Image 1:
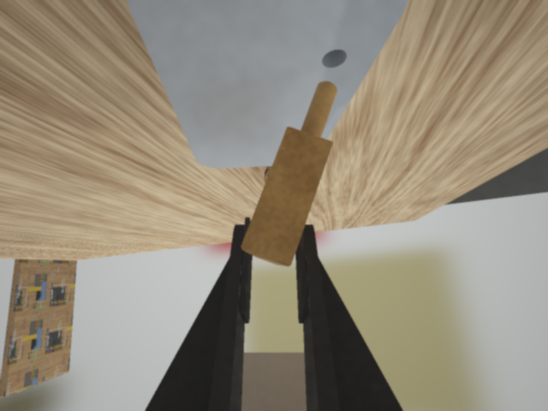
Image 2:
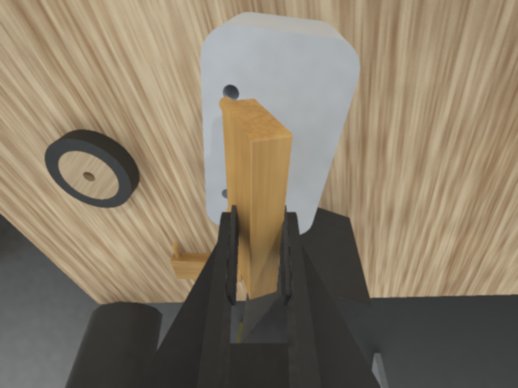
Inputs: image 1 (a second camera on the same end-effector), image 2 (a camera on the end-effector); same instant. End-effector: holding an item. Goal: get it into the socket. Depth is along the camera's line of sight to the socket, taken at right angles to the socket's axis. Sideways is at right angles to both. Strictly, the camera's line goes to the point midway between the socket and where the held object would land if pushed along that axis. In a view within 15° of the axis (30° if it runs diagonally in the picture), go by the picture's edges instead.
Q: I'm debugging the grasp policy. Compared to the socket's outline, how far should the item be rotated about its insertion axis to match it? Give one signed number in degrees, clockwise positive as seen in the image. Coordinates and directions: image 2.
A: 4°
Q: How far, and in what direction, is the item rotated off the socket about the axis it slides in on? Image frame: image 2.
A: 4 degrees counterclockwise
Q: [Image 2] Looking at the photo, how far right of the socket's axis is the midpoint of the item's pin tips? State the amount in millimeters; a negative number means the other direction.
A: 1
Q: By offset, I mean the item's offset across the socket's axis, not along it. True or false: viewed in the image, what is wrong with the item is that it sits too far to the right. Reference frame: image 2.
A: True
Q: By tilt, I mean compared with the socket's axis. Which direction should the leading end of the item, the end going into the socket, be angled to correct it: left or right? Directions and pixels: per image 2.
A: right
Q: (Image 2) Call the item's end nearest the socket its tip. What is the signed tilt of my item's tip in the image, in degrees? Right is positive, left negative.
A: -23°
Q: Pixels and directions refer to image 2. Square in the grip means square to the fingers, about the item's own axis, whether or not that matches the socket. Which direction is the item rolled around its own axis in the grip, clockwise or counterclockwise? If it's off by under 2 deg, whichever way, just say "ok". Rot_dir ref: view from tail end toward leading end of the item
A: ok
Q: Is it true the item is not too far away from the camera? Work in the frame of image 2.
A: No
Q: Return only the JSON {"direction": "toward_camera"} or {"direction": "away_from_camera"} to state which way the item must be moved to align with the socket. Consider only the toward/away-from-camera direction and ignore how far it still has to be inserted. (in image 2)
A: {"direction": "toward_camera"}
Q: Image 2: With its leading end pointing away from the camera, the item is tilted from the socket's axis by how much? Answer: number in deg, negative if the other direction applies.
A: 10
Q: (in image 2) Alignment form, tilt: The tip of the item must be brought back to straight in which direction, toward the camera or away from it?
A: The tip must be brought back 10° toward the camera.
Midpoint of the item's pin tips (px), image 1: (312, 133)
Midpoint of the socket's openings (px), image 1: (312, 113)
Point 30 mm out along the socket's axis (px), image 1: (324, 201)
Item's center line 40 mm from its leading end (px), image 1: (268, 253)
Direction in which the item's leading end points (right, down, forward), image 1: [0.34, -0.92, 0.20]
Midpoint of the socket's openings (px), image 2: (229, 150)
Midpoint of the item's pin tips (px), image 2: (228, 163)
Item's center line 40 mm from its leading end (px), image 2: (264, 231)
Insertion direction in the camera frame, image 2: [0.09, -0.62, 0.78]
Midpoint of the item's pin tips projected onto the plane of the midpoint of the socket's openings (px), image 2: (231, 153)
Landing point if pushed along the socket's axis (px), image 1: (309, 111)
